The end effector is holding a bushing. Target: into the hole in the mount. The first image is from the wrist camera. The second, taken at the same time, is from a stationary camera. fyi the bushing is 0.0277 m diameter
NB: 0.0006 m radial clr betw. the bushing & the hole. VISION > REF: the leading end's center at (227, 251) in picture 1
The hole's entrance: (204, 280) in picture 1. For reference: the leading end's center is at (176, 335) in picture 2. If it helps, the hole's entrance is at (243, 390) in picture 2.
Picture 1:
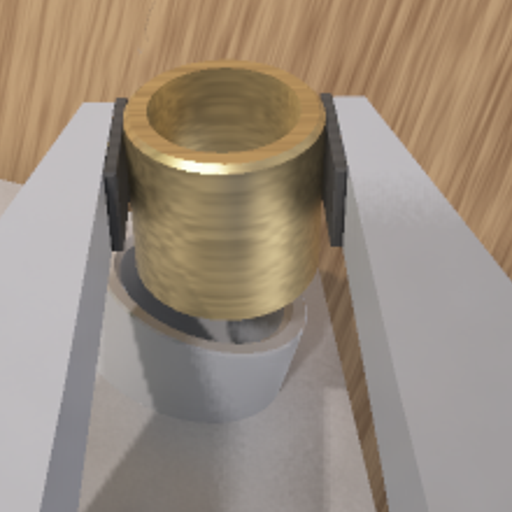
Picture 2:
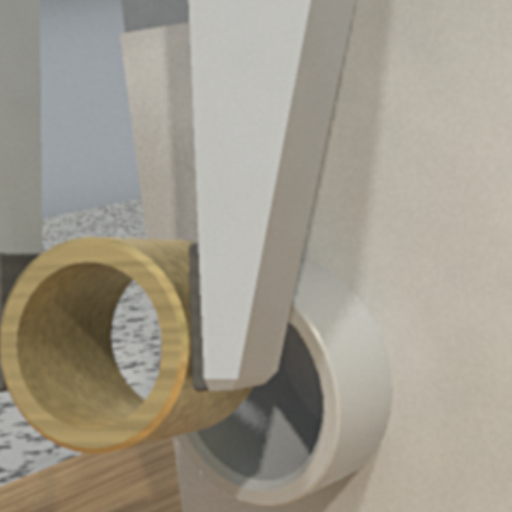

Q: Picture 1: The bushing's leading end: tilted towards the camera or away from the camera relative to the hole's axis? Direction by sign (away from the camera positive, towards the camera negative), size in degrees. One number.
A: 14

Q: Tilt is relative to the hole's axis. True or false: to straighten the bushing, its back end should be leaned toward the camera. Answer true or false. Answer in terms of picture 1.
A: false

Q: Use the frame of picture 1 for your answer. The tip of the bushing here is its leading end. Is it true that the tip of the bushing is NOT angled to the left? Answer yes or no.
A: yes

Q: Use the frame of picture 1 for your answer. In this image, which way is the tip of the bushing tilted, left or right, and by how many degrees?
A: Right, 16 degrees

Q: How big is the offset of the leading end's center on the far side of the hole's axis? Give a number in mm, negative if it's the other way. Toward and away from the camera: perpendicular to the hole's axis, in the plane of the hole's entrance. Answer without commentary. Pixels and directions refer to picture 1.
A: -11.3

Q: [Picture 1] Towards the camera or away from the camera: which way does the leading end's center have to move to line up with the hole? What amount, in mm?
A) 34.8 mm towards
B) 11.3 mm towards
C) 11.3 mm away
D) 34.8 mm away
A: C
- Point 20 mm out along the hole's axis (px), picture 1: (240, 179)
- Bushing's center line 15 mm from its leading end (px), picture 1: (225, 172)
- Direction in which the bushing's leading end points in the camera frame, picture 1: [0.03, 0.86, 0.51]
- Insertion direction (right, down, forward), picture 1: [-0.29, 0.89, 0.34]
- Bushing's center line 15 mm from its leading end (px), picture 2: (128, 340)
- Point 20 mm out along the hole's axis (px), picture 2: (151, 425)
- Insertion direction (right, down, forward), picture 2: [0.64, -0.13, 0.75]
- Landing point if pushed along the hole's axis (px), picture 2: (236, 316)
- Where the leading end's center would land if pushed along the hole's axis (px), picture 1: (201, 321)

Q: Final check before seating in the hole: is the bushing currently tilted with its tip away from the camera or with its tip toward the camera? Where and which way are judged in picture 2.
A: It is tilted with its tip 21° away from the camera.

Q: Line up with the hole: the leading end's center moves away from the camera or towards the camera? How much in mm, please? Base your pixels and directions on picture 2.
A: 3.7 mm away

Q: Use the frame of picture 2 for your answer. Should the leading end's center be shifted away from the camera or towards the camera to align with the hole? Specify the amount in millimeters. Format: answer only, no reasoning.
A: 3.7 mm away
